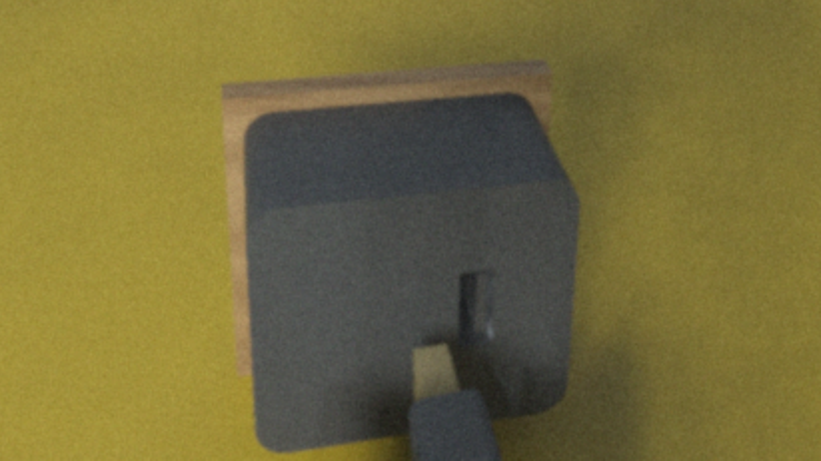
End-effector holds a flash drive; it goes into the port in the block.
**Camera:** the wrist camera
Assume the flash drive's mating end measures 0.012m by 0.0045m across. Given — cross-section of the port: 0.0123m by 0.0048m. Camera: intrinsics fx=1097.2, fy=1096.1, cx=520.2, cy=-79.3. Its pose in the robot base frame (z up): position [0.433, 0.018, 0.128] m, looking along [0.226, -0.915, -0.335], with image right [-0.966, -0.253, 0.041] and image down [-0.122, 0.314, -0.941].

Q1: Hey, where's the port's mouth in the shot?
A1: (476, 308)
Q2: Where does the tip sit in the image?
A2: (431, 383)
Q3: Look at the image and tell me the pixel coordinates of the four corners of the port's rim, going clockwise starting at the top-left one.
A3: (459, 273), (494, 269), (491, 342), (457, 347)
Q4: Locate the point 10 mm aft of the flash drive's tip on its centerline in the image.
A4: (444, 439)
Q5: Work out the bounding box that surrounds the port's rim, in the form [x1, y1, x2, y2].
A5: [457, 269, 494, 347]
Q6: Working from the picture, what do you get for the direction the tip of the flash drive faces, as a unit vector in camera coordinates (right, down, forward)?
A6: [-0.24, -0.30, 0.92]
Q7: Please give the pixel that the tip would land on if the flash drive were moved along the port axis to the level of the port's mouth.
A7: (423, 348)
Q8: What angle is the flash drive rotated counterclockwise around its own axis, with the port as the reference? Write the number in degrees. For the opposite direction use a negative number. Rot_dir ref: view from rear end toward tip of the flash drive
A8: 2
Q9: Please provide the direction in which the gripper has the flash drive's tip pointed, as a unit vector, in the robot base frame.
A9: [0.48, -0.88, -0.03]
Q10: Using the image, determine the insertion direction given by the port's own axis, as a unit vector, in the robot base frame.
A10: [0.48, -0.88, 0.00]
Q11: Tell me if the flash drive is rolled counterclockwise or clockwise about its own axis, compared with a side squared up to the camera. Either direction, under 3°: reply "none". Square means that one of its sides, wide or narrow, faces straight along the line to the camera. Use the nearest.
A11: Clockwise
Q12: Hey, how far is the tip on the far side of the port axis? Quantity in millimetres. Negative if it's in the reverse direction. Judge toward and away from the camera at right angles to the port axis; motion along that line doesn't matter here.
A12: 3.8
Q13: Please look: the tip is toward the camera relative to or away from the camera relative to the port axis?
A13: Away
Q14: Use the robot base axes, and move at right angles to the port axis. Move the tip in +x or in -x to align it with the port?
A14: -x
